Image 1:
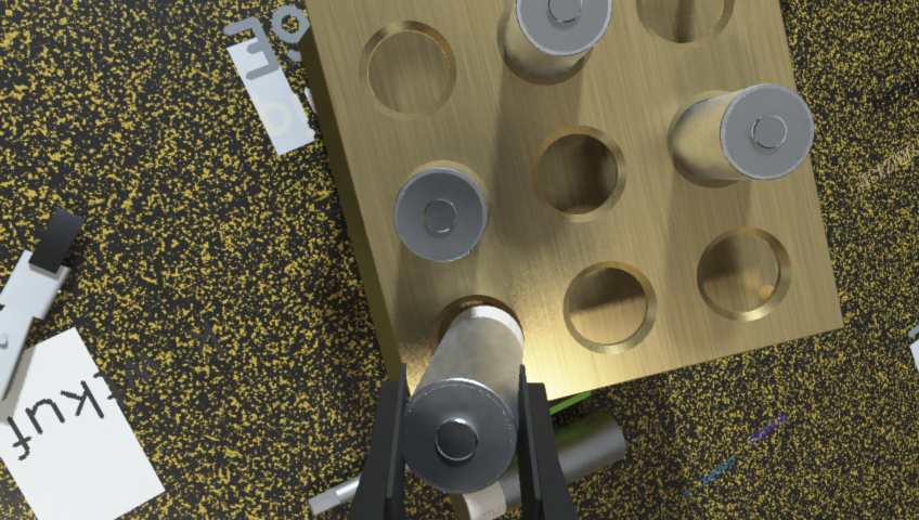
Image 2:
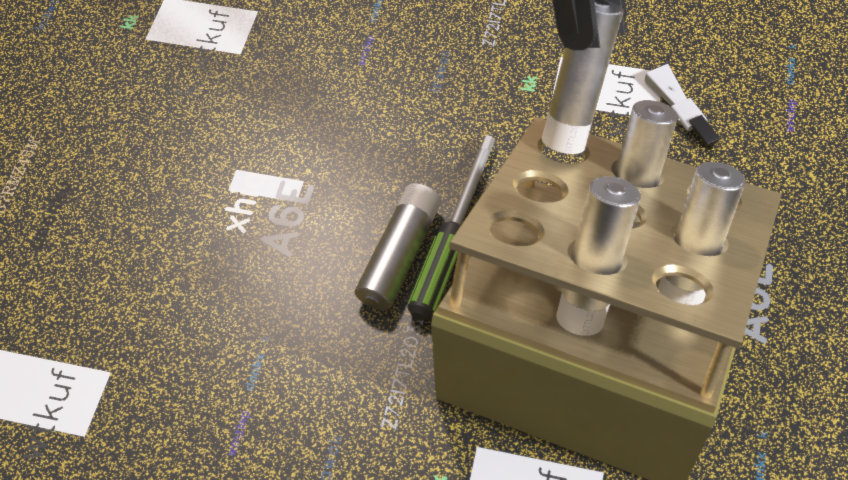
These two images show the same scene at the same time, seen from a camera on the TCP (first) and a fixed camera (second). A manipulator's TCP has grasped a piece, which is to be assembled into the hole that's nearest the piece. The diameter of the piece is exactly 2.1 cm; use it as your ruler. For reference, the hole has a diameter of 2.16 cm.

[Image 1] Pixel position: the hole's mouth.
[477, 341]
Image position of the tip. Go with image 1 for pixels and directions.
[484, 344]
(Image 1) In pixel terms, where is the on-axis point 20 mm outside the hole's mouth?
[479, 359]
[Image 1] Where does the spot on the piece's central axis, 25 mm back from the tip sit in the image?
[477, 369]
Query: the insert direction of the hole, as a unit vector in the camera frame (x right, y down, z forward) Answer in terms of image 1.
[0.00, -0.11, 0.99]
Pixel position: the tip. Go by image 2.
[563, 143]
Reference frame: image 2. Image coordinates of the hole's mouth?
[563, 149]
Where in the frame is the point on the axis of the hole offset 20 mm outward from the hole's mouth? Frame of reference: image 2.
[572, 113]
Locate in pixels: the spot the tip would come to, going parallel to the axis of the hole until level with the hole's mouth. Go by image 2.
[561, 150]
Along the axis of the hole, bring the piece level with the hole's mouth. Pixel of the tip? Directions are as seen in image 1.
[483, 341]
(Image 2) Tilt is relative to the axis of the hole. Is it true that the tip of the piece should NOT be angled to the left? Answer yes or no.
yes
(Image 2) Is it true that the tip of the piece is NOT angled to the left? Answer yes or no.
no
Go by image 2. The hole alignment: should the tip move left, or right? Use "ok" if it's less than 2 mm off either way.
ok
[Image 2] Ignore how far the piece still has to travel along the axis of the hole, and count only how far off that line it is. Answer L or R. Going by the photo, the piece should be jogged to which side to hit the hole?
R
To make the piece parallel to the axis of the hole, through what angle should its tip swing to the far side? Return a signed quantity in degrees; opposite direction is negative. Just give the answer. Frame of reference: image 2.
6
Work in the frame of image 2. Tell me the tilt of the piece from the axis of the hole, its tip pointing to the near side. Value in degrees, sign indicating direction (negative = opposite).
6
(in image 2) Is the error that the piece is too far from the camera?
No
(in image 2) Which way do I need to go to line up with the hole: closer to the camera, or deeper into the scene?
Deeper into the scene.
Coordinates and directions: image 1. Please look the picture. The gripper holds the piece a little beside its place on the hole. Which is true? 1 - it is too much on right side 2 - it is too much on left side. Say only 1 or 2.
1
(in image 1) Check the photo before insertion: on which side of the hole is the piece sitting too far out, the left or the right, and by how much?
The right, 2 mm
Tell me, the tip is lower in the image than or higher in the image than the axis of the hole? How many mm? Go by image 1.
0 mm
